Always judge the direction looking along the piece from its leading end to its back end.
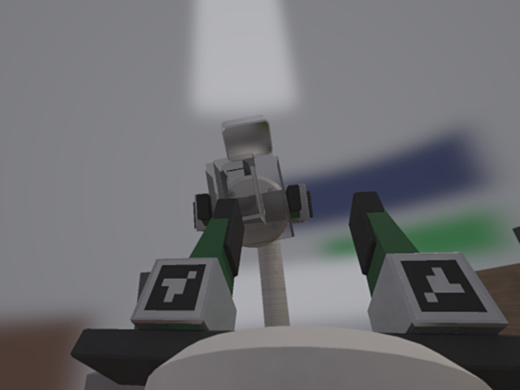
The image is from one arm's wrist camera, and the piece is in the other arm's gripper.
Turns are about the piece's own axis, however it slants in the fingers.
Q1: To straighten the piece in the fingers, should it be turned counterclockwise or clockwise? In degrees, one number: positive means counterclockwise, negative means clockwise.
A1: -5.5

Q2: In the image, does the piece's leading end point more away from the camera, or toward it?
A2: toward
